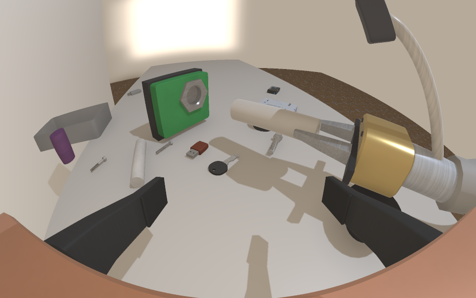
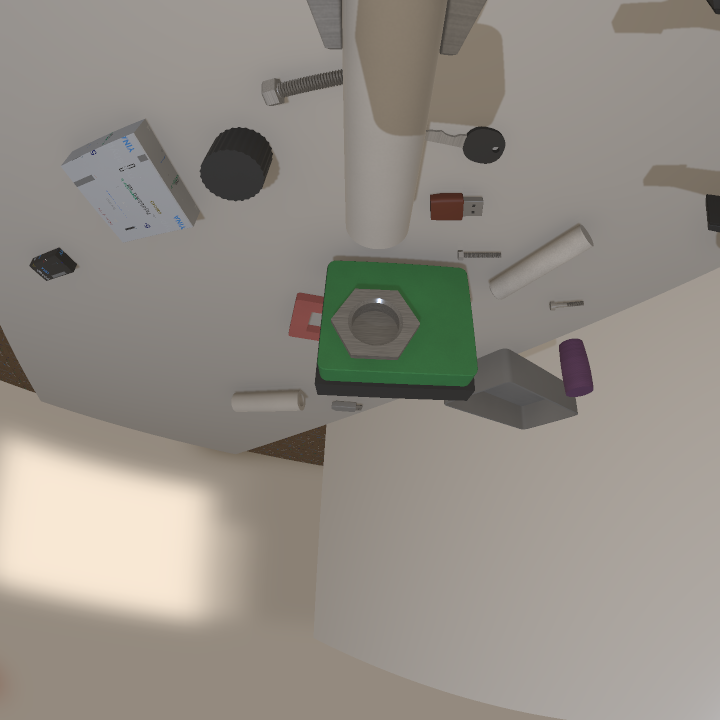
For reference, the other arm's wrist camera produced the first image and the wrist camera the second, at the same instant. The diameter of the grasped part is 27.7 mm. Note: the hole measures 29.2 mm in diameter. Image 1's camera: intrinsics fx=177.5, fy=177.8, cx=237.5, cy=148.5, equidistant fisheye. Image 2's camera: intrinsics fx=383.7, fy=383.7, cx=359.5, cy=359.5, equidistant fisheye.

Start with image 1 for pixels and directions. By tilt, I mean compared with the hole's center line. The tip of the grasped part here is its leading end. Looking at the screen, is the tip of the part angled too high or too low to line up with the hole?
Too low
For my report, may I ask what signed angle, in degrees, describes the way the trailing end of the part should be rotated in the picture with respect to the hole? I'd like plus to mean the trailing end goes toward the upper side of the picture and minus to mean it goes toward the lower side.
-3°
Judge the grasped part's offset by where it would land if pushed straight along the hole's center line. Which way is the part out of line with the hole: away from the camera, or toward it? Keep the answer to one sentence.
It is out of line away from the camera.
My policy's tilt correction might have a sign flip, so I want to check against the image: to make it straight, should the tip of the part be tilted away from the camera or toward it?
The tip should be tilted toward the camera.
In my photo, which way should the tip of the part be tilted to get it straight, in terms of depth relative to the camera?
Toward the camera
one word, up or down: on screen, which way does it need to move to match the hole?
up
